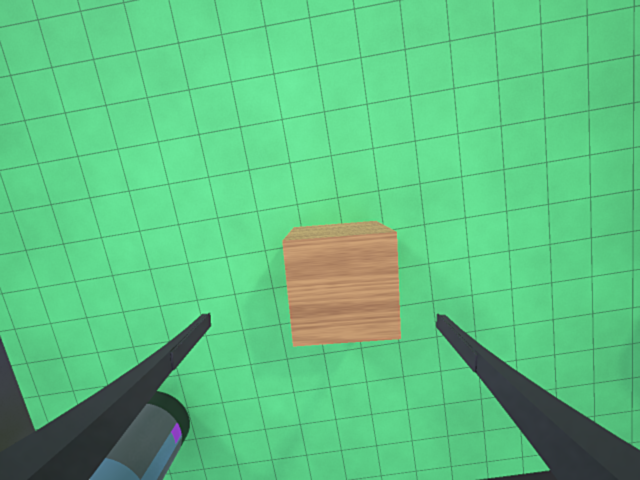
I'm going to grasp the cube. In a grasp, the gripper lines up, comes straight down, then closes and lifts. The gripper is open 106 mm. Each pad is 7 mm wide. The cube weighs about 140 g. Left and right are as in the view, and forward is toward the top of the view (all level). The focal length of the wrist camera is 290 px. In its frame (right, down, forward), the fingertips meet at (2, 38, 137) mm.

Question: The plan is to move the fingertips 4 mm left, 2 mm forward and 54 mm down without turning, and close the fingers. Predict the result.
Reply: It's held firmly, and lifts cleanly.

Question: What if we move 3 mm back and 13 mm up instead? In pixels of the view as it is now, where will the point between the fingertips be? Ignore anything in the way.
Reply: (323, 339)

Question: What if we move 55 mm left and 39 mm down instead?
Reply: (232, 291)

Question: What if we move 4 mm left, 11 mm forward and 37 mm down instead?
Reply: (316, 275)

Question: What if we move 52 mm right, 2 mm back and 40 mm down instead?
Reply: (408, 295)
